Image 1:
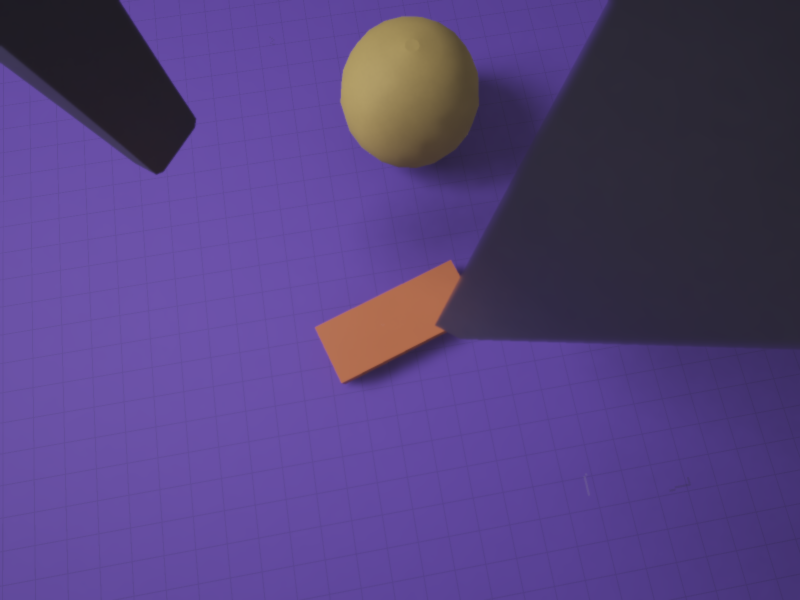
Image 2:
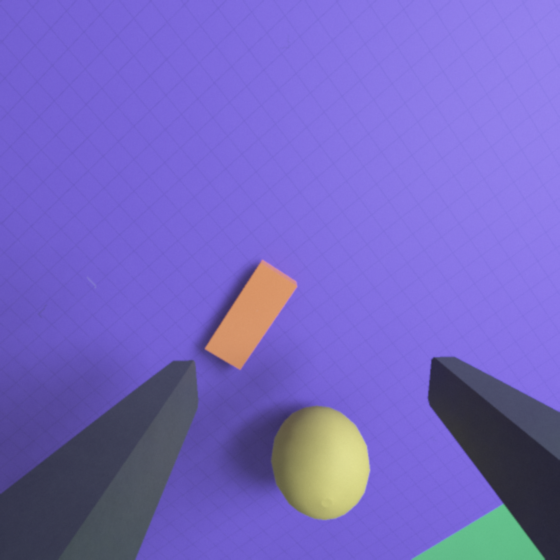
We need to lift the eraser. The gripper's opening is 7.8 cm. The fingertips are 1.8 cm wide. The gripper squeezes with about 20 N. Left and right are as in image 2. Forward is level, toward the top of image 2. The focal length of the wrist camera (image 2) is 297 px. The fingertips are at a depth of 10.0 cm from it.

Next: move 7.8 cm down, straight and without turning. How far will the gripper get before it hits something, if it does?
About 5.6 cm

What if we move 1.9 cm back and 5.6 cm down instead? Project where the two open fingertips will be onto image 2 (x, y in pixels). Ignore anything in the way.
(227, 357) and (374, 355)

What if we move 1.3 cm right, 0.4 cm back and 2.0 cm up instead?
(225, 433) and (511, 429)

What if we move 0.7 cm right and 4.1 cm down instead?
(236, 335) and (402, 333)
